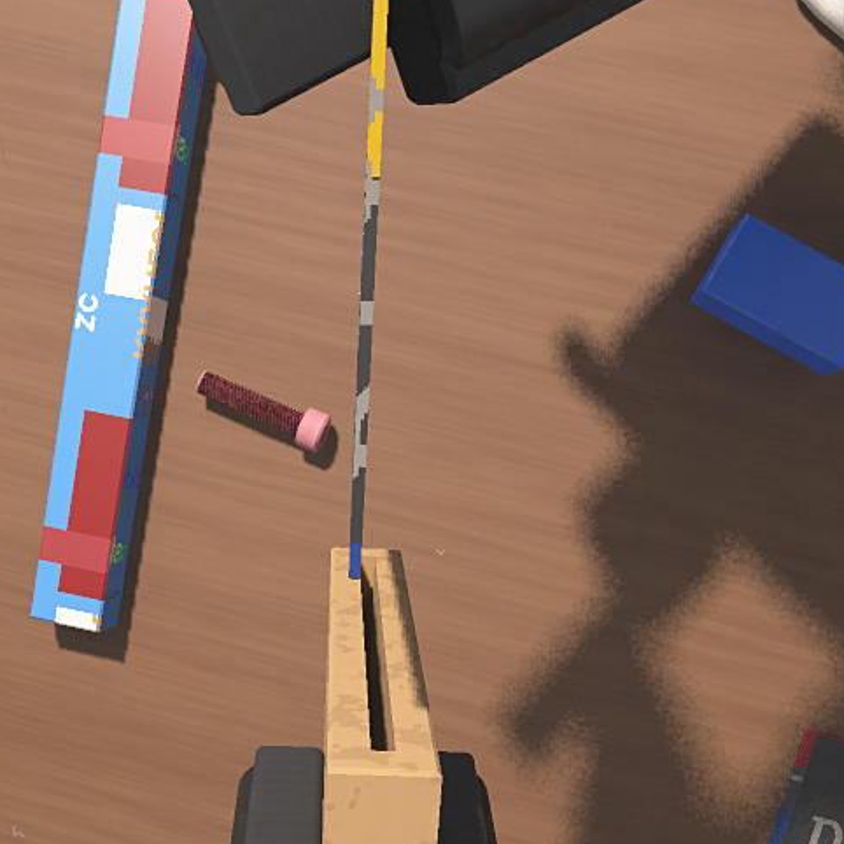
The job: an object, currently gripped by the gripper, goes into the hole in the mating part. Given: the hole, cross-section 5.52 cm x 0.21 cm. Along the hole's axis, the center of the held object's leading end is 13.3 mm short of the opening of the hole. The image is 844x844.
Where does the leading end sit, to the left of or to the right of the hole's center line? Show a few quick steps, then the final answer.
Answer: Leading end at x=355, y=516, hole at x=373, y=632
Gap along the axis ≈ 13.3 mm
Pushed straight in, it lands at x=349, y=643
Its miss has a component of 23.2 px to the left
Scale that way ≈ 9.68 px/mm
Offset = 23.2 / 9.68 = 2.4 mm
So: left

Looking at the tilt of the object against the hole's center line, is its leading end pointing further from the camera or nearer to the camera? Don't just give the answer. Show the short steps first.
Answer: If it were straight, the object would be seen about 75° from end-on
It's seen about 80° from end-on
Its back end leans 80 - 75 = 5° further from the camera, so its leading end points nearer to the camera
So: nearer

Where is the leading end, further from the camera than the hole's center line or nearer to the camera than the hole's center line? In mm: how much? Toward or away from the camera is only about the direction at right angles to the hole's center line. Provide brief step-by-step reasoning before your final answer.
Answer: Leading end at x=355, y=516, hole at x=373, y=632
Gap along the axis ≈ 13.3 mm
Pushed straight in, it lands at x=349, y=643
Its miss has a component of 12.1 px nearer to the camera
Scale that way ≈ 3.45 px/mm
Offset = 12.1 / 3.45 = 3.5 mm
So: 3.5 mm nearer
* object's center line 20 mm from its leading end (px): x=364, y=304
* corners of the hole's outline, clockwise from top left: x=358, y=556, x=375, y=556, x=395, y=749, x=370, y=748
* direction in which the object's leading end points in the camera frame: [-0.04, 0.96, 0.26]
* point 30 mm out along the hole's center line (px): x=388, y=339
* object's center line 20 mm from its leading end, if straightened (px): x=364, y=305
